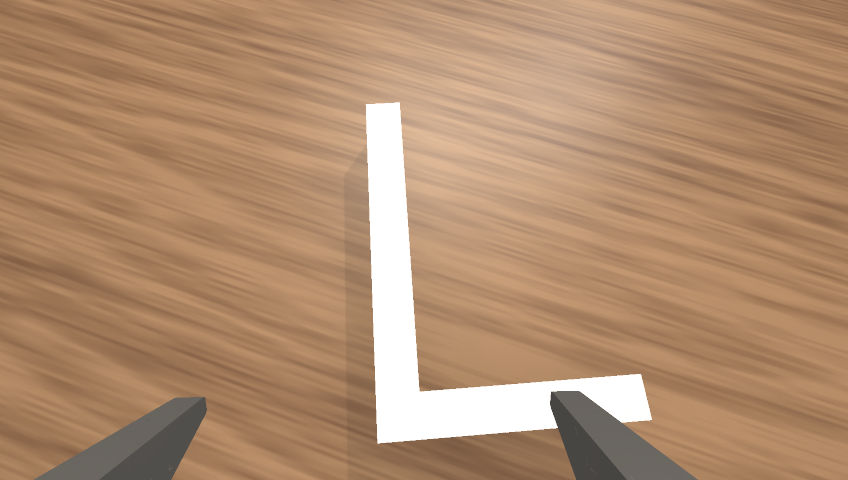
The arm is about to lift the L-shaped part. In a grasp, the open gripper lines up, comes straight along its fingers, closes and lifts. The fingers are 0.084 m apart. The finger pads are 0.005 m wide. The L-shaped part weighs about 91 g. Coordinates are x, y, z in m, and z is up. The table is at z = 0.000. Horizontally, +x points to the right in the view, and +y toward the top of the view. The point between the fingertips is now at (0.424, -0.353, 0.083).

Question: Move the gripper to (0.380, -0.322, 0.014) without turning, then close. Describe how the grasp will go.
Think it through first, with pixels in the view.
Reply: Open fingertips: (189, 323) and (391, 321)
Their height above the table: 0.014 m
Way in: a finger hits the L-shaped part at (388, 345).
Answer: A finger hits the L-shaped part on the way in.

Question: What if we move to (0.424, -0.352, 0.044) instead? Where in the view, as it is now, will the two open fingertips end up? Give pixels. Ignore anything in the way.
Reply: (260, 402) and (516, 398)

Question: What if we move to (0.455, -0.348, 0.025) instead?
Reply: (363, 388) and (586, 385)

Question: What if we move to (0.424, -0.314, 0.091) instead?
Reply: (218, 241) and (544, 238)

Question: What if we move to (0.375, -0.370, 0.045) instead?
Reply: (93, 462) and (365, 457)

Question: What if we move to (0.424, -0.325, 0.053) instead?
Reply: (261, 314) and (516, 311)

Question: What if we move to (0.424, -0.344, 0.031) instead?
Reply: (275, 376) and (506, 373)
